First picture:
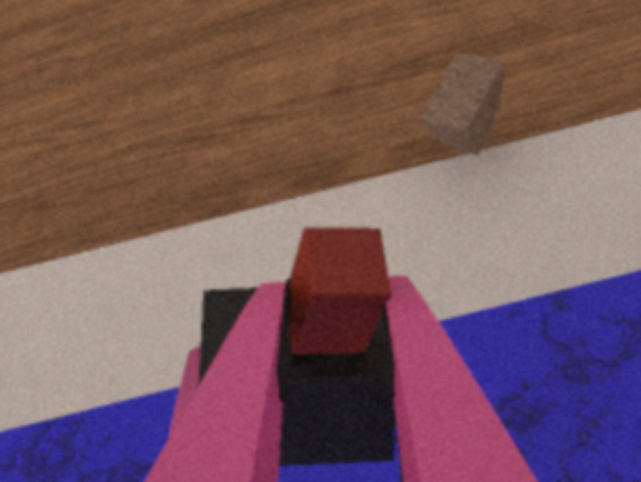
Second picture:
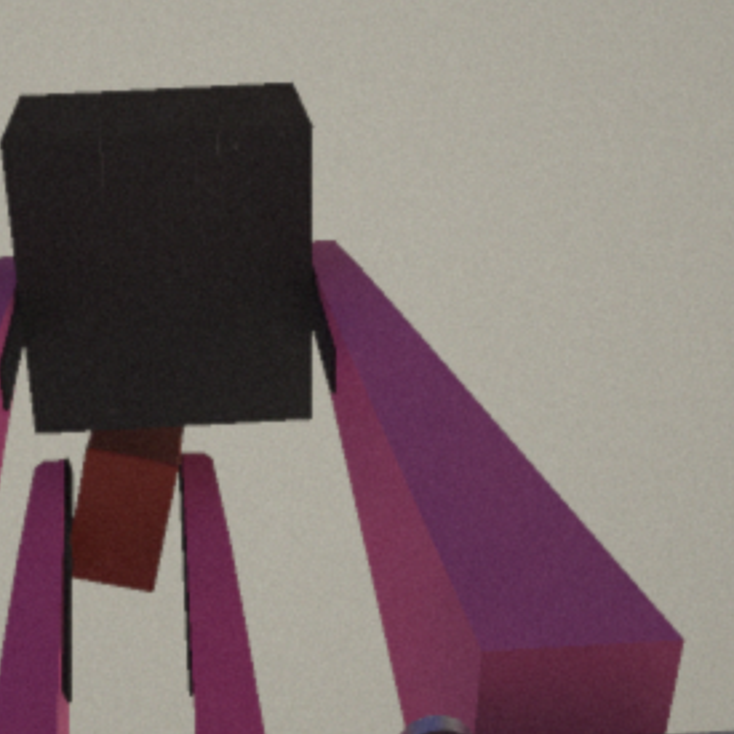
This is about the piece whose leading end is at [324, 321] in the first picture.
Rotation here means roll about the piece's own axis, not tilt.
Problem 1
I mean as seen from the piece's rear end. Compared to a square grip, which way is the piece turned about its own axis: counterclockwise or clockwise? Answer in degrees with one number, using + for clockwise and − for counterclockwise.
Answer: -5
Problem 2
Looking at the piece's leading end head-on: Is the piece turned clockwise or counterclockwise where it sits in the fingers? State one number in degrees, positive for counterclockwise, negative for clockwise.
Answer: -5
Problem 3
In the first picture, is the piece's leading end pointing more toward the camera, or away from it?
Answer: away
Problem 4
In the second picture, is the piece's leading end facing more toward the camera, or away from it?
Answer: toward
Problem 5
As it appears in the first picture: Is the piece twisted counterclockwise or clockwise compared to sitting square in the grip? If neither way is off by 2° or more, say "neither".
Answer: counterclockwise
